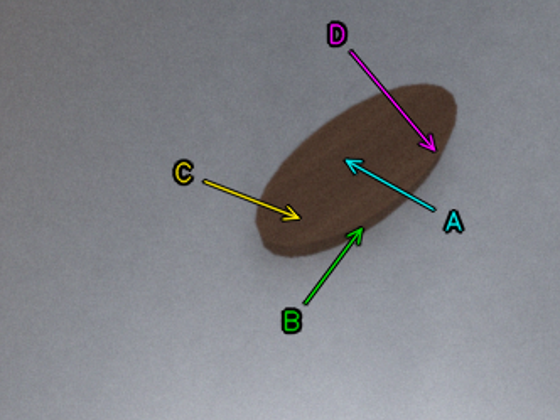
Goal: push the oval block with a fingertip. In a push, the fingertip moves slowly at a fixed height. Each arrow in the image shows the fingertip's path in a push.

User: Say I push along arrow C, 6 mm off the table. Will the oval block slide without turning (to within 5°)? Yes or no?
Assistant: No
